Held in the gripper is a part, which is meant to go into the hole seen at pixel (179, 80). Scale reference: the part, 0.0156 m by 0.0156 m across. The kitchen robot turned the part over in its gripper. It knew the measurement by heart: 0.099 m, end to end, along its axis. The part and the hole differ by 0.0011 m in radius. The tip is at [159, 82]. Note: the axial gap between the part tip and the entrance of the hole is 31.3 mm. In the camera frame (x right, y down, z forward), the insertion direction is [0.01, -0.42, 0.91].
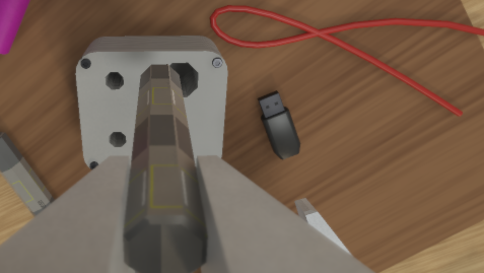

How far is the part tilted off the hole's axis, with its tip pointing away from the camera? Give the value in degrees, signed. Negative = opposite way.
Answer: 0.0
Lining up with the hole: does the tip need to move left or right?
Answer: Right
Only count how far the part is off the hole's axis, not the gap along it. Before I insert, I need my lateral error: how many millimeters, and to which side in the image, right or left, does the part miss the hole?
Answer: 8.9 mm, left
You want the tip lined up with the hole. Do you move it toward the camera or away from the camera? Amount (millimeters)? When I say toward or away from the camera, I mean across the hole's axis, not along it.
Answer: Away, 10.8 mm
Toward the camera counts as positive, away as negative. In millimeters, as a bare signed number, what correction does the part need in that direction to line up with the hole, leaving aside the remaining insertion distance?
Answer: -10.8
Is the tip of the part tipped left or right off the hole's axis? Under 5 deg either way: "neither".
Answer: neither
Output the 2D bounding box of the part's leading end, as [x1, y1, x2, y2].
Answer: [143, 66, 176, 97]
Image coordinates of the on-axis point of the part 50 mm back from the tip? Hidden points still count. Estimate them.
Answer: [161, 135]
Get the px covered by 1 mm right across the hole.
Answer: 2.0
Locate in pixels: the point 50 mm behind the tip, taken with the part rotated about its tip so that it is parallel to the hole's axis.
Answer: [161, 135]
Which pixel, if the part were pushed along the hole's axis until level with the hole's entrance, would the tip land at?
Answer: [159, 61]
